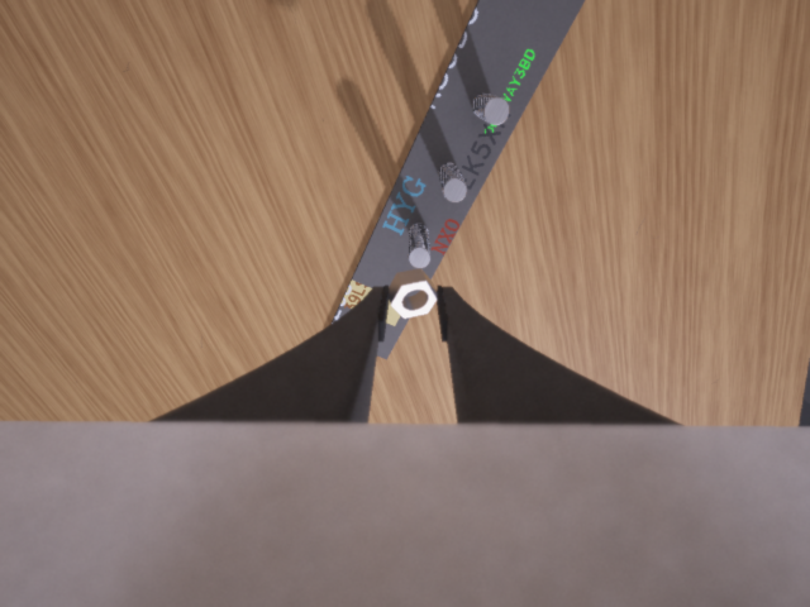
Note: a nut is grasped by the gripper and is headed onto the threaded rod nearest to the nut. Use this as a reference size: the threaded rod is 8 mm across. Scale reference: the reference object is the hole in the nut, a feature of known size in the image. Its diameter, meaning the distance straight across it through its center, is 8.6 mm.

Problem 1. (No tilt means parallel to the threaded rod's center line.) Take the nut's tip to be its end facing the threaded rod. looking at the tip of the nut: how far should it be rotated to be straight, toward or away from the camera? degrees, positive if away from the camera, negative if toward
+15°
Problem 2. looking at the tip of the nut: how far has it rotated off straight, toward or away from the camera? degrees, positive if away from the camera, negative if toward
-15°
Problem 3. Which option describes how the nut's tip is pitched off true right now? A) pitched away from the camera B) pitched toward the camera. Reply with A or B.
B
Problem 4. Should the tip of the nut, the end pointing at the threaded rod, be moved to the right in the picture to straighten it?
Yes
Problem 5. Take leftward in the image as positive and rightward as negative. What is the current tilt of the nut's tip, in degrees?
15°
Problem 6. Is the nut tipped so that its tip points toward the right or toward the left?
Its tip points toward the left.
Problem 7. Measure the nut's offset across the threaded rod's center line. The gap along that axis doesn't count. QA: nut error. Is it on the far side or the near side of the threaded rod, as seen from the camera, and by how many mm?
Far side, 1.1 mm
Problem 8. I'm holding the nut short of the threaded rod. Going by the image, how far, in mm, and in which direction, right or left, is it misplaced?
3.4 mm, left
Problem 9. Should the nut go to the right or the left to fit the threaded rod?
It should go to the right.
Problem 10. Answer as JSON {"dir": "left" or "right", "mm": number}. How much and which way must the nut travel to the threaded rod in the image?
{"dir": "right", "mm": 3.4}
